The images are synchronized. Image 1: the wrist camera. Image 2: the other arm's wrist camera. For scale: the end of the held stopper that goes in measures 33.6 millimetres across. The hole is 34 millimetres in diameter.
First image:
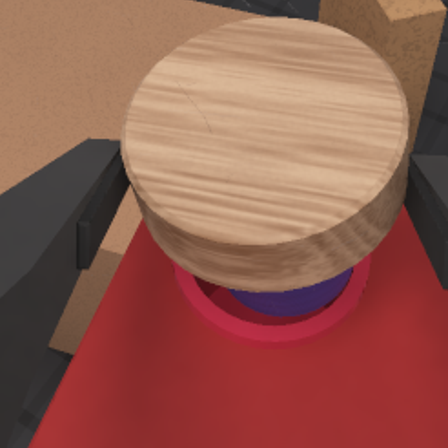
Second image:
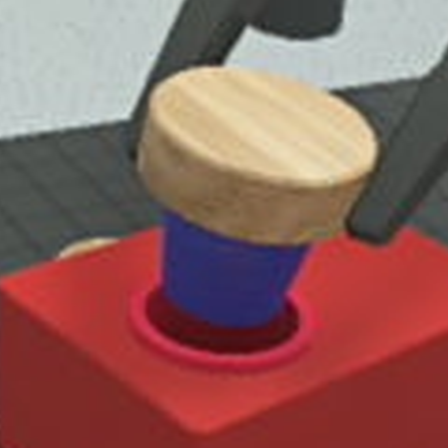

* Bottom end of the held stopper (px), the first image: (285, 251)
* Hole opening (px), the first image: (270, 245)
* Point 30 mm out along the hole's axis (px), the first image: (277, 152)
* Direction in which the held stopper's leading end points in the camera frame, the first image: [0.14, 0.73, 0.67]
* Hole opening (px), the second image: (222, 312)
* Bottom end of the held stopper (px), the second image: (221, 288)
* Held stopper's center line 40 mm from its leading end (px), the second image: (263, 127)
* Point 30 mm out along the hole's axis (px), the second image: (235, 187)
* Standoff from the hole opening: 3.5 mm
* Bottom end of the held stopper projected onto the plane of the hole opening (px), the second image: (219, 302)
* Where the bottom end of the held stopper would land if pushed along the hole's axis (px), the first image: (284, 261)
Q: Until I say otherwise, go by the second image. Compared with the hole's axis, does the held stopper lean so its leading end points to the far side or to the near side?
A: Far side
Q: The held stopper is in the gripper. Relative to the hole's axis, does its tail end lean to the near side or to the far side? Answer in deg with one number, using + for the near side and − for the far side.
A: 4
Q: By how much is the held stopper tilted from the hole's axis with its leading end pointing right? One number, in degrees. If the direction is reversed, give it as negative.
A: -7
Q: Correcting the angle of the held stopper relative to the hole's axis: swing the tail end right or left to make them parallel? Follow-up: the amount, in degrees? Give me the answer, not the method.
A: Left, 7 degrees
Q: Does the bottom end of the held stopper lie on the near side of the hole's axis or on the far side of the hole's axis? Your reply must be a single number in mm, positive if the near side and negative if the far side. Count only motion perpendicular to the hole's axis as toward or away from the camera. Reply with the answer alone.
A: -4.3
